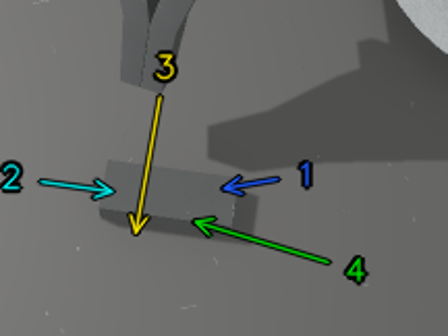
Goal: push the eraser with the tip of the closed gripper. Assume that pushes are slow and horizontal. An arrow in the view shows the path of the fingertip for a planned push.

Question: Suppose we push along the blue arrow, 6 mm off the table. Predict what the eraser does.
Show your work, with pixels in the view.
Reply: The push goes from (277, 179) to (224, 188).
In the view, it goes mostly left.
The center of mass is at (168, 198).
The push's line passes through the center of mass.
Pushing left, through the center of mass, slides it with almost no turn.
Answer: It slides along with almost no turn.
